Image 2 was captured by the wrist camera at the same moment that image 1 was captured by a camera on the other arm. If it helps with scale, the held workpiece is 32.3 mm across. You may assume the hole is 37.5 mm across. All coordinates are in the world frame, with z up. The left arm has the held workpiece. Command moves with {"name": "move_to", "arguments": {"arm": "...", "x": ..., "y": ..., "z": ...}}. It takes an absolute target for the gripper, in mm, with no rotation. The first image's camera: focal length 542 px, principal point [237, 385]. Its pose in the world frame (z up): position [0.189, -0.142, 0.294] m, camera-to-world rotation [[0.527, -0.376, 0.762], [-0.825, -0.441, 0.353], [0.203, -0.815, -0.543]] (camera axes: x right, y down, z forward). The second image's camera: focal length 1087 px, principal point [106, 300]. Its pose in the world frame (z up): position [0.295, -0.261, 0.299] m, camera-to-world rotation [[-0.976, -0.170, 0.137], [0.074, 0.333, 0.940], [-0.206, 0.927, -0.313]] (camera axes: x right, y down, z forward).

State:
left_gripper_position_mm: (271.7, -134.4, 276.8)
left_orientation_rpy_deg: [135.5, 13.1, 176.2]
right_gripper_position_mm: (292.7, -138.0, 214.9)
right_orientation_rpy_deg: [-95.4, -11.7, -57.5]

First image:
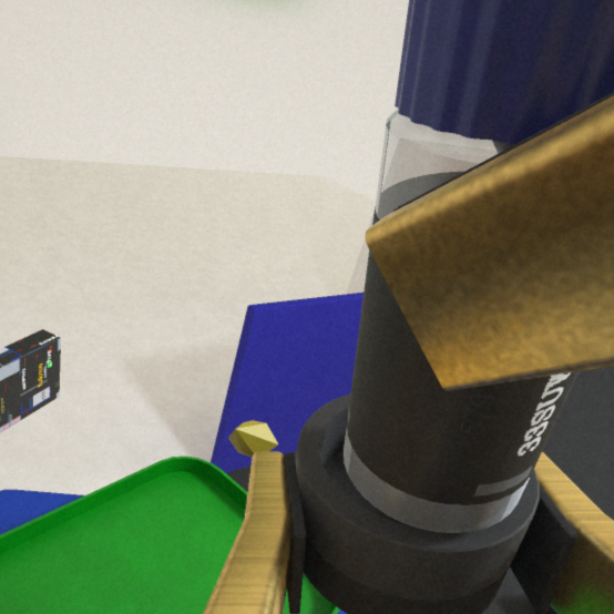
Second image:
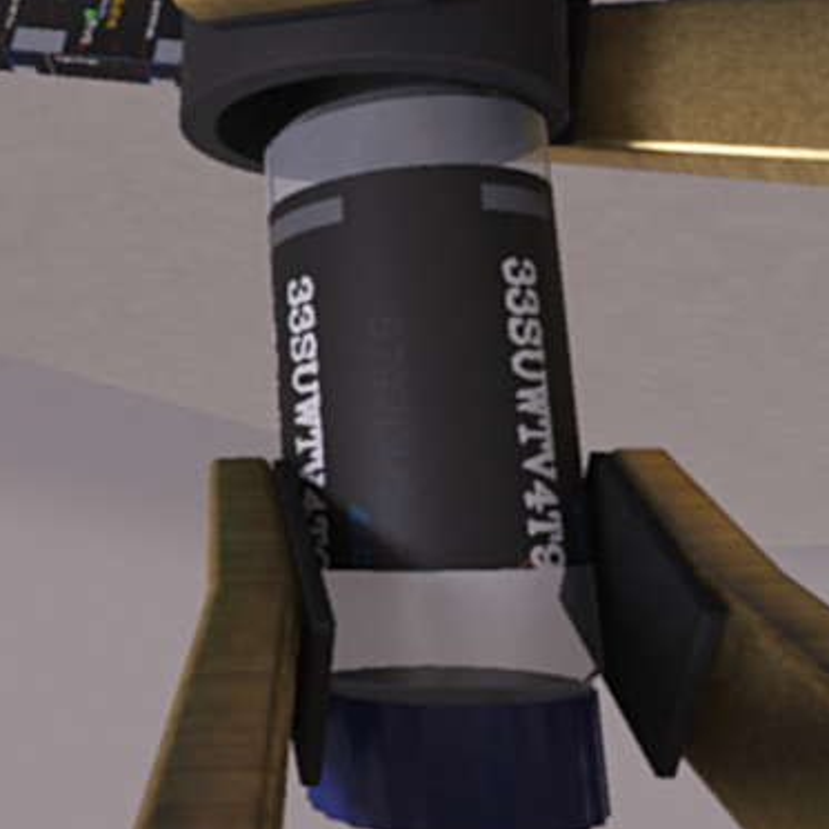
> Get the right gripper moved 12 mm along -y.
{"name": "move_to", "arguments": {"arm": "right", "x": 292.7, "y": -150.0, "z": 214.9}}
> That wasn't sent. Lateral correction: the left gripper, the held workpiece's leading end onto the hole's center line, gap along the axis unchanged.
{"name": "move_to", "arguments": {"arm": "left", "x": 275.3, "y": -130.7, "z": 276.7}}
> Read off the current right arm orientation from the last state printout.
[-95.4, -11.7, -57.5]
